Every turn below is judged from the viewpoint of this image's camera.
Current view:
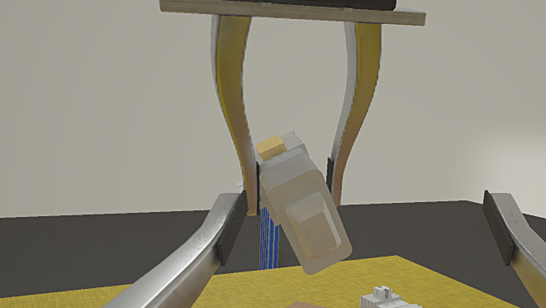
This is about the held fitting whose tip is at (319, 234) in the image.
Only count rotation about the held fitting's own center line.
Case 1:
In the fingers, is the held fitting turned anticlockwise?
Yes

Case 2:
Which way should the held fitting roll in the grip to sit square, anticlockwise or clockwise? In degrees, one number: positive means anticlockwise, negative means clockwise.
-24
